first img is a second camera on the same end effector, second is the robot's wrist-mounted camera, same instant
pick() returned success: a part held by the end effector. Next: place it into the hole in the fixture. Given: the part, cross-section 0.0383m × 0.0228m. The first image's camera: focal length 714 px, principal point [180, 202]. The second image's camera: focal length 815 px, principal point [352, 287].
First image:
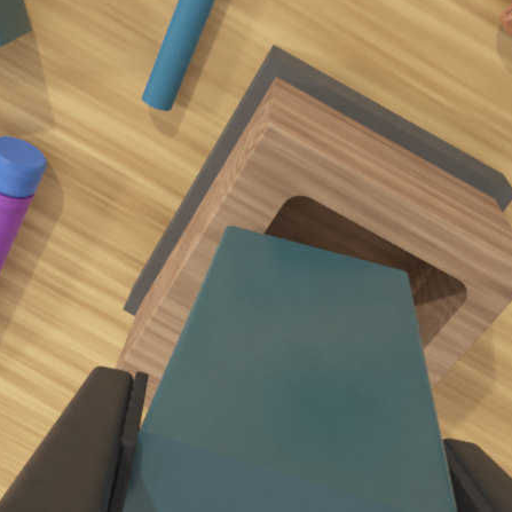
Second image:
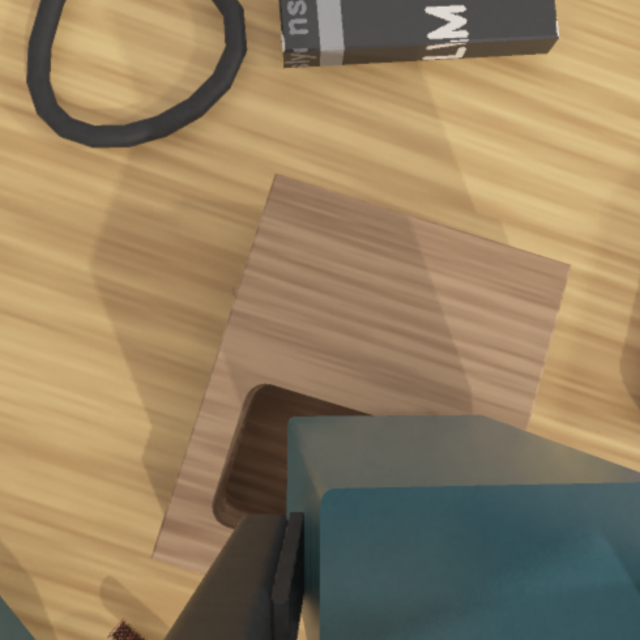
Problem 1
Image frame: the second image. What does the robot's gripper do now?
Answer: Tilt the part's back end 4 degrees left and 4 degrees up in the image, pivoting on its tip. Turn it 17 degrees clockwise, as seen from its back end. Move the part 9 mm left. Then guide it straight in.
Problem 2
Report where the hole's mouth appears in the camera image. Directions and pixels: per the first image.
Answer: [347, 289]
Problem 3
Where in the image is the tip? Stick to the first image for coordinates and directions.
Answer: [302, 296]
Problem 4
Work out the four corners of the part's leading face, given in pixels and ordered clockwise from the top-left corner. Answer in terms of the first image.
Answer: [225, 223], [410, 272], [377, 367], [203, 317]
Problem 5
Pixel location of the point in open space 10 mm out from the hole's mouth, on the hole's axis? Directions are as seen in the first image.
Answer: [350, 314]
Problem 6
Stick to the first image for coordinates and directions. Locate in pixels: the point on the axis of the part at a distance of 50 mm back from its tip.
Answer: [285, 448]
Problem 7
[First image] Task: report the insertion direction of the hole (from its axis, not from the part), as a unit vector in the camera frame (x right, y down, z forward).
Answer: [0.16, -0.40, 0.90]
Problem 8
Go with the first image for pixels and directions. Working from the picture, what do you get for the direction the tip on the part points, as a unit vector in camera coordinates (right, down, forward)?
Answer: [0.21, -0.32, 0.92]
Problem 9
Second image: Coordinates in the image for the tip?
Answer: [389, 476]
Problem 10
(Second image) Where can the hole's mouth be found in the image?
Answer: [337, 481]
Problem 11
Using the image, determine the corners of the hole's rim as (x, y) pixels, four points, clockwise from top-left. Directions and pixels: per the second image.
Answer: [251, 378], [465, 443], [425, 586], [206, 521]
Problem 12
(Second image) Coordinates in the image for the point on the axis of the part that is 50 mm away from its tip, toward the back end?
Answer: [457, 547]
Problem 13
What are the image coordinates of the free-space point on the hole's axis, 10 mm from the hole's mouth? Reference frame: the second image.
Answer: [340, 487]
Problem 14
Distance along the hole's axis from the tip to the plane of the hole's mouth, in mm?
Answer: 5 mm
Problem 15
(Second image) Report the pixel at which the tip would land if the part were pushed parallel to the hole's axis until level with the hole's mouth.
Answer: [386, 473]
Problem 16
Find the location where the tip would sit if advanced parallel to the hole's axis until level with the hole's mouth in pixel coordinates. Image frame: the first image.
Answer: [302, 283]
